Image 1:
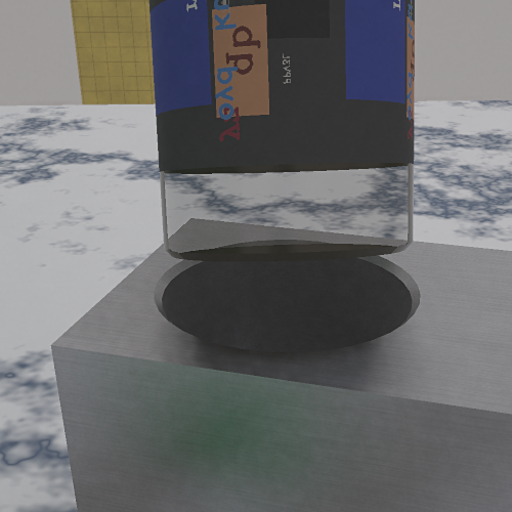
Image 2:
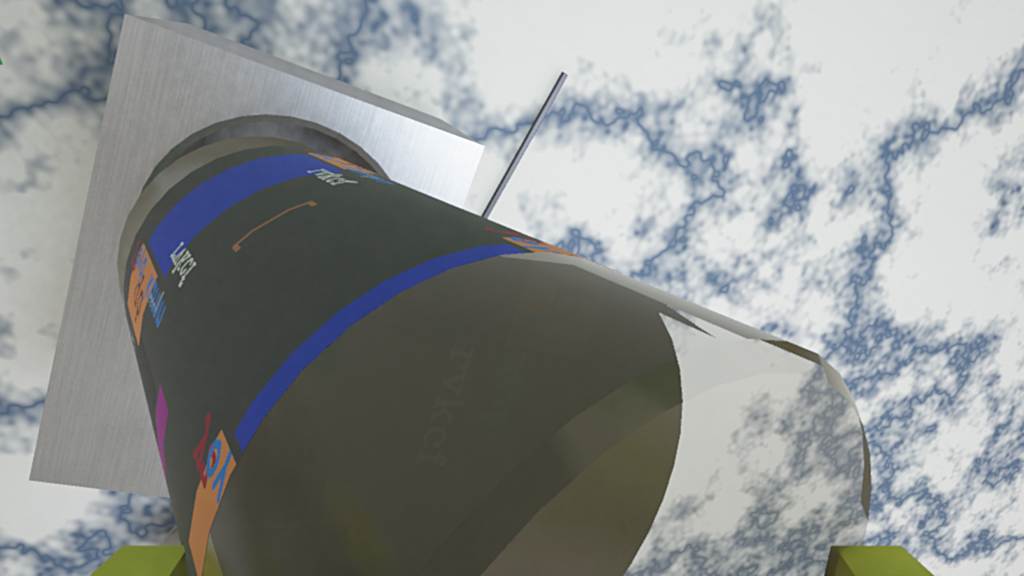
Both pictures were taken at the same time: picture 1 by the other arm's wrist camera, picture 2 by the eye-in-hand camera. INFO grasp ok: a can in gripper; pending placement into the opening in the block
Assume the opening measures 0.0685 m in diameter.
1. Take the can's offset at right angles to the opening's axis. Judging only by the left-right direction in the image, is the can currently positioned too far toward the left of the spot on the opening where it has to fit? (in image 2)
Yes
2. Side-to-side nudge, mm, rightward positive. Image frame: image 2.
3.2 mm
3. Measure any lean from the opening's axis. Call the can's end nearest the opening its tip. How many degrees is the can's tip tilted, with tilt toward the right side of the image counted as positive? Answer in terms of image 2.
-17°
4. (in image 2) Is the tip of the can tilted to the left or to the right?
The tip is tilted to the left.
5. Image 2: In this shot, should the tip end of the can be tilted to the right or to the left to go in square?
It should be tilted to the right.
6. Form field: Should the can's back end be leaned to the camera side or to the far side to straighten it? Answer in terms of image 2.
The back end should be leaned 6° to the far side.
